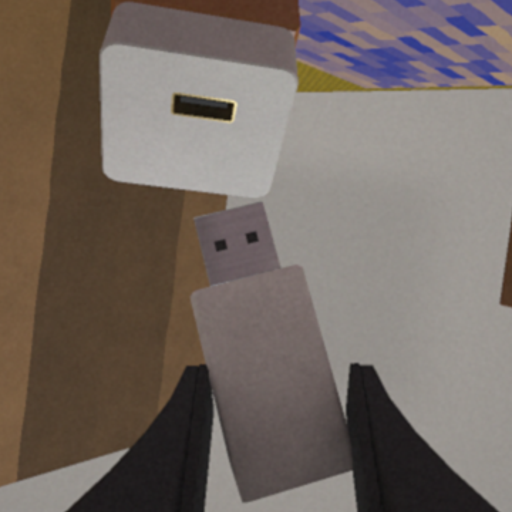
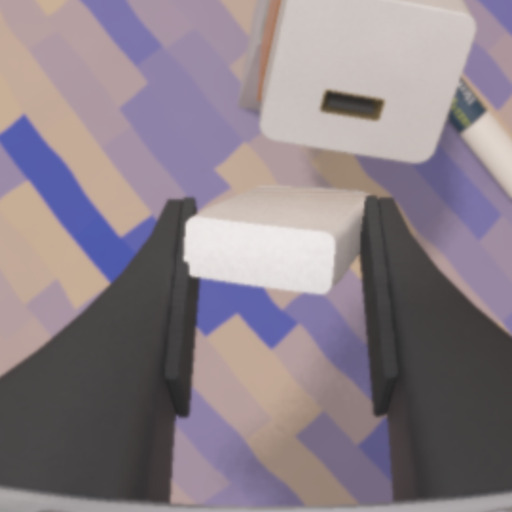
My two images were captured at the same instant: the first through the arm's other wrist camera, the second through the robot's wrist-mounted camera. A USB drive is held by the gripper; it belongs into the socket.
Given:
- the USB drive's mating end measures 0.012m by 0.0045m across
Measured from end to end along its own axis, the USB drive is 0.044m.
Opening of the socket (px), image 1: [203, 107]
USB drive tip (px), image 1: [228, 212]
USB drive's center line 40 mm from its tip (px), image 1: [290, 453]
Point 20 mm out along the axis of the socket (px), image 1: [196, 174]
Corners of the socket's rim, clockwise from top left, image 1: [174, 93], [235, 102], [231, 121], [172, 113]
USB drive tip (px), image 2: [329, 201]
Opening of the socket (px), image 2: [352, 105]
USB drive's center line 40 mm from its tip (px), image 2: [266, 248]
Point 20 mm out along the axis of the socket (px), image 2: [360, 161]
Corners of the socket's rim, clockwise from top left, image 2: [326, 90], [384, 100], [378, 120], [320, 110]
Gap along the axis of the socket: 30.6 mm
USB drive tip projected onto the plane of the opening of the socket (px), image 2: [322, 109]
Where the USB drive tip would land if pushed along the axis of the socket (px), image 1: [233, 103]

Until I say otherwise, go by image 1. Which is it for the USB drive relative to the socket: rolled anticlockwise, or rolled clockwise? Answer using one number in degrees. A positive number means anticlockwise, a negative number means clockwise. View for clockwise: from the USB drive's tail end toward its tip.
12

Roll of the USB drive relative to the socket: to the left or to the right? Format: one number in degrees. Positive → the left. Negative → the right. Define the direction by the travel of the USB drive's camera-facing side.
12

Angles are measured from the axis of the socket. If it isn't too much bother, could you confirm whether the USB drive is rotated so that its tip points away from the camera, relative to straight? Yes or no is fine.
No

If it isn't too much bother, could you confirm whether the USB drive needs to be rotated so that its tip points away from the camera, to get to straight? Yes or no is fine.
Yes

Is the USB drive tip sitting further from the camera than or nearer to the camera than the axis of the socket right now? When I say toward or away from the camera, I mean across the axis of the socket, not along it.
Nearer

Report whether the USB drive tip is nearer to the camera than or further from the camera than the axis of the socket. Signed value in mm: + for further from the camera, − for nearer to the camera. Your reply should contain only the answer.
-1.8

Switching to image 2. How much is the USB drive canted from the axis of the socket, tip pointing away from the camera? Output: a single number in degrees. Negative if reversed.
32

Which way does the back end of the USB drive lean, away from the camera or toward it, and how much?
Toward the camera, 32 degrees.
